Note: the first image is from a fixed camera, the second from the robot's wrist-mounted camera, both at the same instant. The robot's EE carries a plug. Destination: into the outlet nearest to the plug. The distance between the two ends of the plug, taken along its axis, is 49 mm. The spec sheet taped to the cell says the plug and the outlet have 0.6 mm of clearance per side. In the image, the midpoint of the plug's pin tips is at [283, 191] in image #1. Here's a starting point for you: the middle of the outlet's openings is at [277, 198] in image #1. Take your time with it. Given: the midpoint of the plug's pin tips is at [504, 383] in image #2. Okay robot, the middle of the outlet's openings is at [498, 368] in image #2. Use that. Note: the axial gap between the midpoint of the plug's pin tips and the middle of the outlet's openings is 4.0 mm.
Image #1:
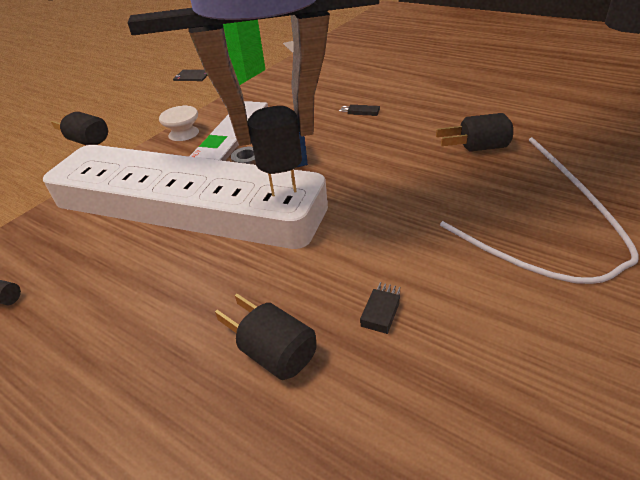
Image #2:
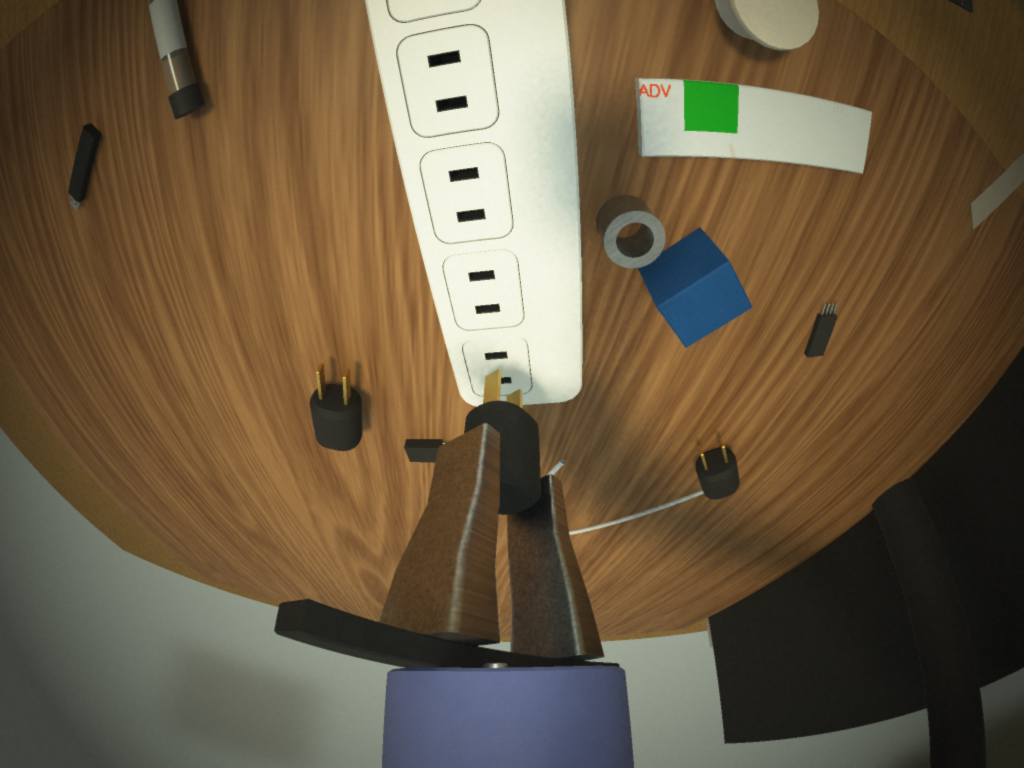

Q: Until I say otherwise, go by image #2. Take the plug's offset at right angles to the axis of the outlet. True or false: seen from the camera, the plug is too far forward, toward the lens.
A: False

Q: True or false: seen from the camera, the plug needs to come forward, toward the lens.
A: True

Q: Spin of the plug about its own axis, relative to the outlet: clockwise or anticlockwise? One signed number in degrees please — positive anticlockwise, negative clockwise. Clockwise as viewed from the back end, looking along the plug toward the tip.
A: 31

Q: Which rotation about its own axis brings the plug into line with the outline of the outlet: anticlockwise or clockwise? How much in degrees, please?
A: Clockwise, 31°

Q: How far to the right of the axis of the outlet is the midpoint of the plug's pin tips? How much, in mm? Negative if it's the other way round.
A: 2

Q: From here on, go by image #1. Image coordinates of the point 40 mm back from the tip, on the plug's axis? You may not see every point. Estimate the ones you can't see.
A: [273, 129]

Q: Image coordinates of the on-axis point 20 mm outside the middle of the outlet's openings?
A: [272, 169]

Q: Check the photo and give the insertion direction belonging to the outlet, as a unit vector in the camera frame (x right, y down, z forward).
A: [0.08, 0.75, 0.66]

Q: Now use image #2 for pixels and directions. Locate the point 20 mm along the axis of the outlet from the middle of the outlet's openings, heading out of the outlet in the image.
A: [496, 408]

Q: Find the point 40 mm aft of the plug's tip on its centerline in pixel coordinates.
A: [500, 474]

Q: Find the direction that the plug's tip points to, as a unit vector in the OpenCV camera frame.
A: [0.01, -0.70, 0.71]

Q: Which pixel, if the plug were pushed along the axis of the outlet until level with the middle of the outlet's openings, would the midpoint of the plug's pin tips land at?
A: [504, 375]

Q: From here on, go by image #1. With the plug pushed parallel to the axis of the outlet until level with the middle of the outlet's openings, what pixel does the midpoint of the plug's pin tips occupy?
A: [284, 197]
